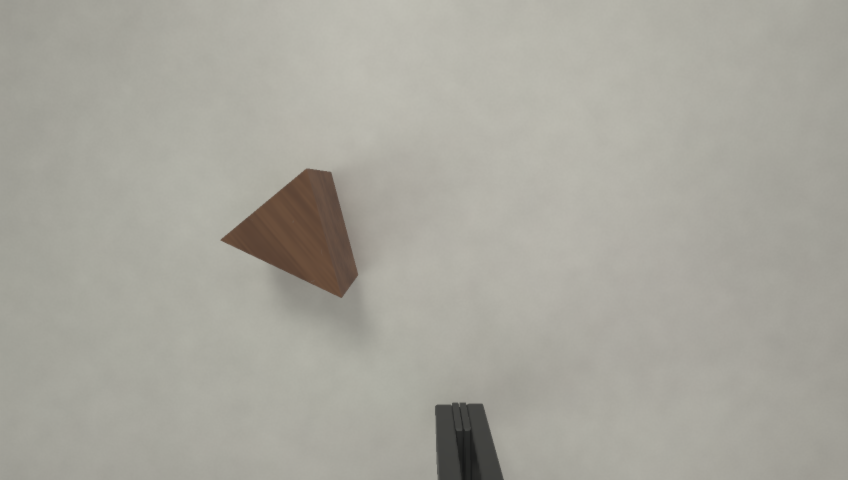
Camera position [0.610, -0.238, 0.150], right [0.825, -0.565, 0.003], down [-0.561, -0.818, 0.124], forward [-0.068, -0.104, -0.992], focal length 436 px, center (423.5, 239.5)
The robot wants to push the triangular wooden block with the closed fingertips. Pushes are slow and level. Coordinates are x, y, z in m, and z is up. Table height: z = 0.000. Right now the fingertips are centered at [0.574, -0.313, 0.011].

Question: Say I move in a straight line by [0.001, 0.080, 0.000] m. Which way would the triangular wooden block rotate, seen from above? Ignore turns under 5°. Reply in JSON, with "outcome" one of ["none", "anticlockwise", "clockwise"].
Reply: {"outcome": "anticlockwise"}
